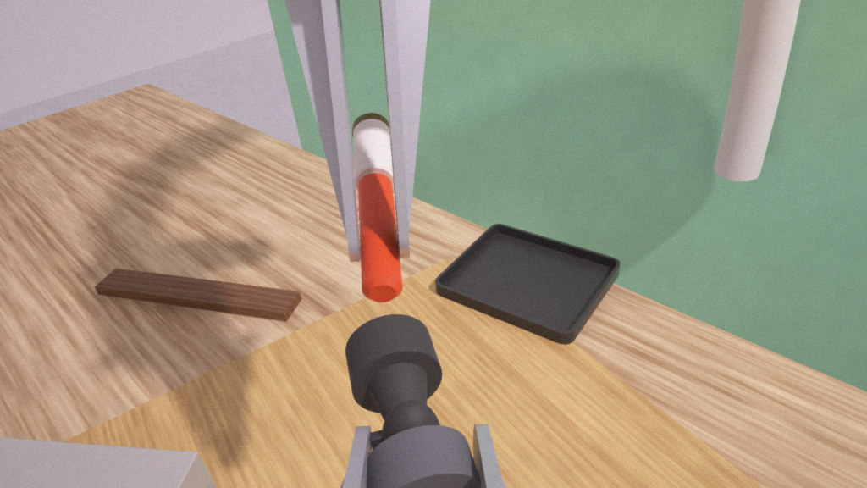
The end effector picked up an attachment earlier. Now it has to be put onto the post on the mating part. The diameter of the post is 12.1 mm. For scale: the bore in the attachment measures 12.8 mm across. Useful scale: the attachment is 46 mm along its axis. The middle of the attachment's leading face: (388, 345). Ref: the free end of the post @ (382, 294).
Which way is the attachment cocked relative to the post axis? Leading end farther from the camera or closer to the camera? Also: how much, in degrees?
farther, 9°
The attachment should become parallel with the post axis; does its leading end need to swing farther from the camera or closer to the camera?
closer
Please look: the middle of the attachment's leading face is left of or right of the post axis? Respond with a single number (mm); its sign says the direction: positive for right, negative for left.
0.5
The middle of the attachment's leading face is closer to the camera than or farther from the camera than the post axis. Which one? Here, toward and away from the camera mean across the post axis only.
closer
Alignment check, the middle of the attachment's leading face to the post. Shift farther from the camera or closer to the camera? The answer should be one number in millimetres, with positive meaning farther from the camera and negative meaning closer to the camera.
1.5
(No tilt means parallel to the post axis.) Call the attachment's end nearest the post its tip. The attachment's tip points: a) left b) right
a
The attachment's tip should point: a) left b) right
b
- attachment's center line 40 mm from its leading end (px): (422, 480)
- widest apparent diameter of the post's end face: 27 px
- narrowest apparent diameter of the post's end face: 17 px
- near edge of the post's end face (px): (382, 285)
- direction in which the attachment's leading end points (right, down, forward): [-0.24, -0.59, 0.77]
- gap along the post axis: 19.0 mm
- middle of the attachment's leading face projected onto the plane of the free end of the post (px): (384, 290)
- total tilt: 12°
